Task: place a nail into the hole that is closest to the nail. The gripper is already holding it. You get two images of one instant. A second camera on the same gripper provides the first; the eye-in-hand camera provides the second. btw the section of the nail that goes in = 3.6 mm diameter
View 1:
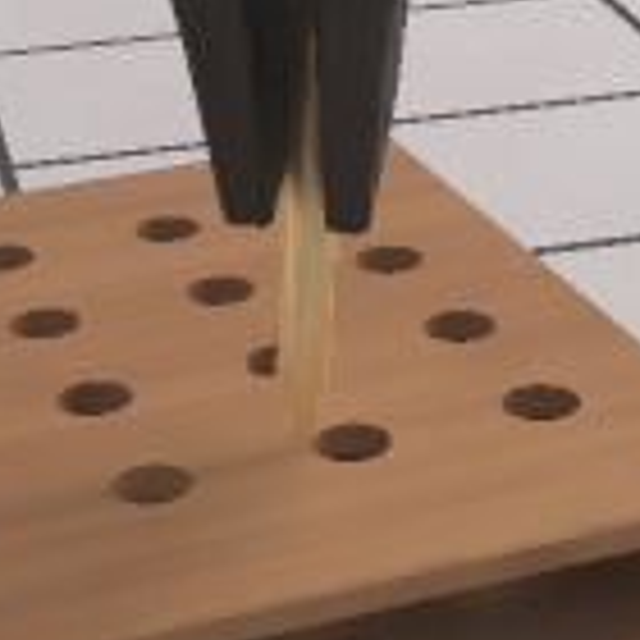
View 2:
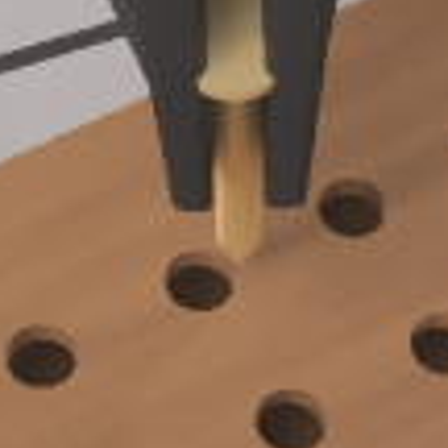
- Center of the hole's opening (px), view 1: (351, 442)
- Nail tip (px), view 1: (299, 449)
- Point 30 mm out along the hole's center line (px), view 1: (335, 14)
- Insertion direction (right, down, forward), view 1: [0.04, 0.83, 0.55]
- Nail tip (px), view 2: (240, 261)
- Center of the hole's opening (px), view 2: (200, 280)
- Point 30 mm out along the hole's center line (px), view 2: (215, 50)
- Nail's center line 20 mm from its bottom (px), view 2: (237, 148)
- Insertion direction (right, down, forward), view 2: [-0.06, 0.36, 0.93]
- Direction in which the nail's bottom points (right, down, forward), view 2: [0.01, 0.23, 0.97]
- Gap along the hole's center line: 0.2 mm
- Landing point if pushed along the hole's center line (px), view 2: (240, 262)
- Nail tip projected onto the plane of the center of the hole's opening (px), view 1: (299, 452)
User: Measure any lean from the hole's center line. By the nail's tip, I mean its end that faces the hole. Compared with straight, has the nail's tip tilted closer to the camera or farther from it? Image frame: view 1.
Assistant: Closer to the camera.
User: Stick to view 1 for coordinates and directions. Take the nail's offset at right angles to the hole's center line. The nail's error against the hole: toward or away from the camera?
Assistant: Toward
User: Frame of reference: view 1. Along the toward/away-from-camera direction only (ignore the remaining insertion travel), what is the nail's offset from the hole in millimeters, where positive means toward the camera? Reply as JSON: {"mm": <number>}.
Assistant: {"mm": 1.2}
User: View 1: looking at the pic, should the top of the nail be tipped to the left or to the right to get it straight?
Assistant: left
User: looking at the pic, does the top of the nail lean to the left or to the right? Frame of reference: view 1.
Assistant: right
